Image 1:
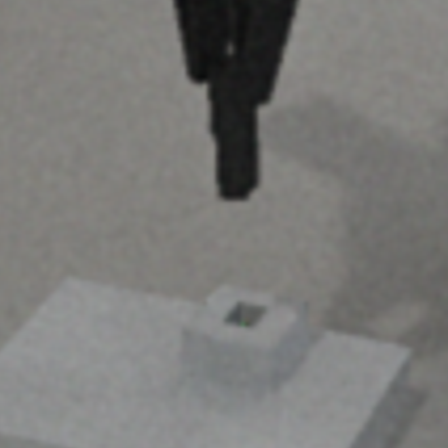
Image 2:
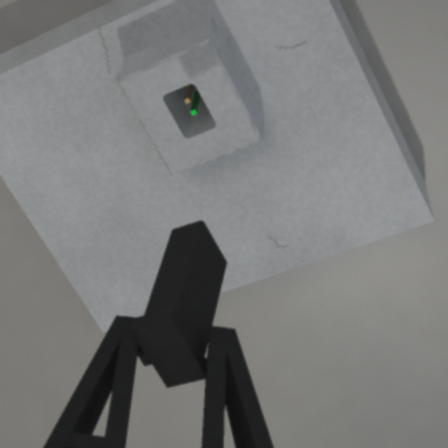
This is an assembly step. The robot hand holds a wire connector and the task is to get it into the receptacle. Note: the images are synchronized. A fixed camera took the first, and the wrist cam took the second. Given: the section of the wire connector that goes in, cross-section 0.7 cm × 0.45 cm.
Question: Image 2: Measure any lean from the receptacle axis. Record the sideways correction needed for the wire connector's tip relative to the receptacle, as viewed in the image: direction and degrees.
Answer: Left, 5°
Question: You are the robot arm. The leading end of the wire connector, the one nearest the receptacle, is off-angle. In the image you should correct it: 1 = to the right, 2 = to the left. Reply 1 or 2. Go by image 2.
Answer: 2
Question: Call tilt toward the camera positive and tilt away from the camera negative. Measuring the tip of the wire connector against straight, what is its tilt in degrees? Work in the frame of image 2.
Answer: +3°
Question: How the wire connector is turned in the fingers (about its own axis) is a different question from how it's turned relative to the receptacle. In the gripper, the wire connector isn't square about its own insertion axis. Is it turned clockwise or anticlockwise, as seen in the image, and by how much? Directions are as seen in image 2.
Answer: anticlockwise, 32°
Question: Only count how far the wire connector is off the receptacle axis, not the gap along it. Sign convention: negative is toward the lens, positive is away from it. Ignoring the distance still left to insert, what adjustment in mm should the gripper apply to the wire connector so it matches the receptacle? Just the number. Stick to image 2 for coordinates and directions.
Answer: -6
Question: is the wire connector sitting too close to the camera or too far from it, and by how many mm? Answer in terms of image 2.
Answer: too far from the camera, 6 mm
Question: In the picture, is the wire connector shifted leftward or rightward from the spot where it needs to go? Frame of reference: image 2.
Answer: It's shifted rightward.
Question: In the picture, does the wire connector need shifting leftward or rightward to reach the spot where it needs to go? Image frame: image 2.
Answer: It needs shifting leftward.
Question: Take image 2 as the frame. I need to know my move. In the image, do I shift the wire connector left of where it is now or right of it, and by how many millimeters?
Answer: Left of it, 4 mm
